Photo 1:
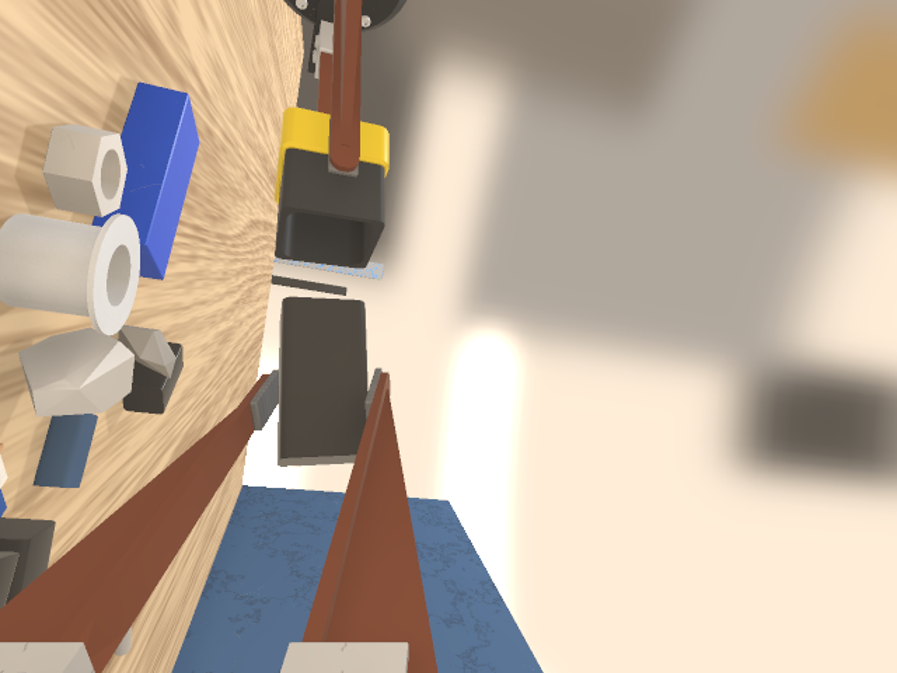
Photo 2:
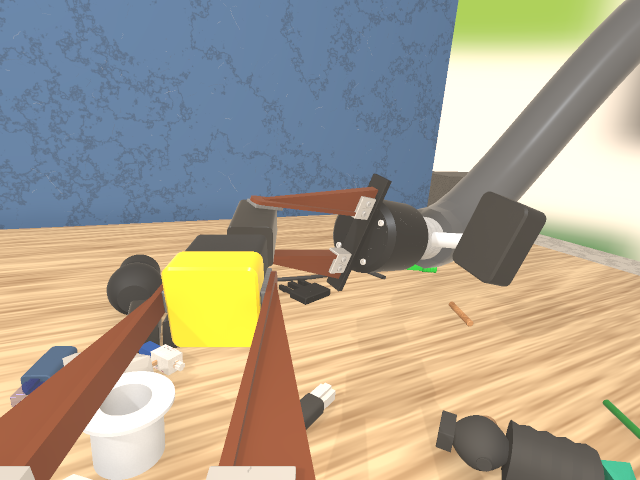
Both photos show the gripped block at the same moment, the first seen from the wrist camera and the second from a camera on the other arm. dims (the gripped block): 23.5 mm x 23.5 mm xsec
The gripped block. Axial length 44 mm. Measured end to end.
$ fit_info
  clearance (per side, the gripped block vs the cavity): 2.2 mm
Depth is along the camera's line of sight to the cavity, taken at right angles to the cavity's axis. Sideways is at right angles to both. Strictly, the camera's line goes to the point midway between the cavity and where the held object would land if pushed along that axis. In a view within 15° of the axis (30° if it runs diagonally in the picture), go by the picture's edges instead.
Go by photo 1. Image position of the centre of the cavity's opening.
[327, 241]
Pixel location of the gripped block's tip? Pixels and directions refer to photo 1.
[321, 312]
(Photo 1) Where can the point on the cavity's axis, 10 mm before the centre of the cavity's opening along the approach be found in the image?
[326, 267]
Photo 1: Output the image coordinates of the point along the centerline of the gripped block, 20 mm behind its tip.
[321, 376]
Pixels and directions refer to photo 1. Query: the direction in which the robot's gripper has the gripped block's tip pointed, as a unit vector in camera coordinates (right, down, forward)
[-0.08, -0.95, 0.30]
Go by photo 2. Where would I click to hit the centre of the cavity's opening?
[233, 266]
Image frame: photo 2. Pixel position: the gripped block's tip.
[250, 247]
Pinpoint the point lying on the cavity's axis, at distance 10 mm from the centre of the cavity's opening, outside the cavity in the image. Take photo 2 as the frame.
[238, 257]
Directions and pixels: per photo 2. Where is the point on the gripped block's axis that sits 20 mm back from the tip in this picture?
[254, 232]
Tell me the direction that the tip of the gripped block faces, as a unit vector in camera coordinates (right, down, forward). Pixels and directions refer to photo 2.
[0.05, 0.41, -0.91]
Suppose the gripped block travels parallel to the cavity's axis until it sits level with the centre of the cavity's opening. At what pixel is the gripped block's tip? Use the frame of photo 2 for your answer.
[240, 269]
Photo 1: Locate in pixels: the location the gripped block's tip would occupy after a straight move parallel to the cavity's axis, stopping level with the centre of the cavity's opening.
[324, 235]
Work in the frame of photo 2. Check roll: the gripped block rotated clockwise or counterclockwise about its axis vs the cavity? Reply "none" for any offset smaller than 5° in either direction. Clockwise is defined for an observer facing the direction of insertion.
none
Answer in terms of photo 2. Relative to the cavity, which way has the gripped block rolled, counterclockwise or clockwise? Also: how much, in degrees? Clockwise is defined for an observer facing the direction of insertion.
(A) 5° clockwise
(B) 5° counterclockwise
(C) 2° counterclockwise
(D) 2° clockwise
C
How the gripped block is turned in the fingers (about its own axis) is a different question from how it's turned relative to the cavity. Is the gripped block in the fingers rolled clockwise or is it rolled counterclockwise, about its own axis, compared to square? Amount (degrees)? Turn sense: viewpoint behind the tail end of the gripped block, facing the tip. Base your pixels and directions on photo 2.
20° clockwise
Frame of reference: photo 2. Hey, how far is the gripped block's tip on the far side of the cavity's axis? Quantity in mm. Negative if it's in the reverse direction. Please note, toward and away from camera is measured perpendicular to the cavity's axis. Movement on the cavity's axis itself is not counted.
+0.1
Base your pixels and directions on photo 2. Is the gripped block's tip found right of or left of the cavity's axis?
Right
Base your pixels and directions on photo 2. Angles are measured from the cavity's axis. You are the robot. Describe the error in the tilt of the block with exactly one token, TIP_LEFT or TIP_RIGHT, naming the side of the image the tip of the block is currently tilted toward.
TIP_RIGHT
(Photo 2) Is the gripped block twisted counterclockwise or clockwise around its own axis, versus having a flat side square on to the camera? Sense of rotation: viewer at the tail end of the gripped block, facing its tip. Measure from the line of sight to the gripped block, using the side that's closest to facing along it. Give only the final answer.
Clockwise
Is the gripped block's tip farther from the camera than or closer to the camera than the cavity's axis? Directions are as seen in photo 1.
Closer
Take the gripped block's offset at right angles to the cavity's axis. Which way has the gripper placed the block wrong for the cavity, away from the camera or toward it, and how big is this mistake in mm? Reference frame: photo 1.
Toward the camera, 3.2 mm.
